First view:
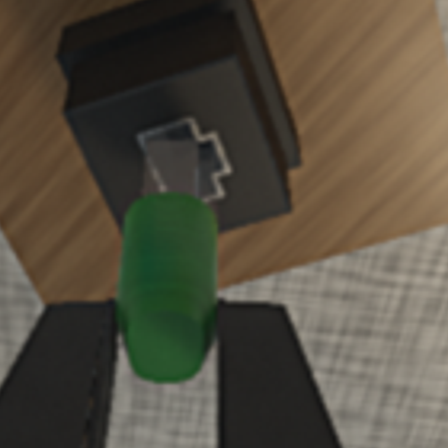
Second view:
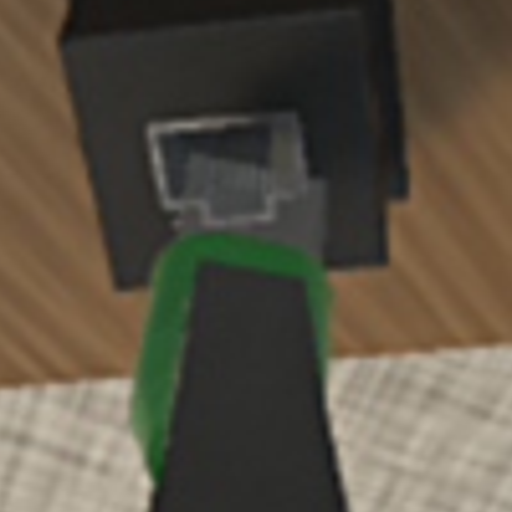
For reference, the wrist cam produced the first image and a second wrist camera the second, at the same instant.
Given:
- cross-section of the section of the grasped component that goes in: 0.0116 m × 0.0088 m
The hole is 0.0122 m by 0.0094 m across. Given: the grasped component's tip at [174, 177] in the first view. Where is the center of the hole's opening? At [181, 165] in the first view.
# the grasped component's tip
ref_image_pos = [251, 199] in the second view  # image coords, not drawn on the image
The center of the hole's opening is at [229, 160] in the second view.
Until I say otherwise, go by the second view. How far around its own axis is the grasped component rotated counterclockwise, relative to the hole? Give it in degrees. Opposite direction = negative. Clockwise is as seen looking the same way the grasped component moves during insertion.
-19
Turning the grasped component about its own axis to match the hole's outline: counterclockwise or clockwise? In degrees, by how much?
Counterclockwise, 19°
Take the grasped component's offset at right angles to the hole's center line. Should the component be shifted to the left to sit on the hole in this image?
Yes
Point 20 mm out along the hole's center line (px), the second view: [211, 280]
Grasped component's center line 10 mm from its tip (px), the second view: [244, 261]
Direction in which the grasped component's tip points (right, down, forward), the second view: [0.03, -0.62, 0.79]
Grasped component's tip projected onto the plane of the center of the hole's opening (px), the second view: [256, 158]
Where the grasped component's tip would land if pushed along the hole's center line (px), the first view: [175, 151]
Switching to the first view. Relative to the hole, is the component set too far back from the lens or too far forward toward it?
Too far forward toward the lens, 2.3 mm.
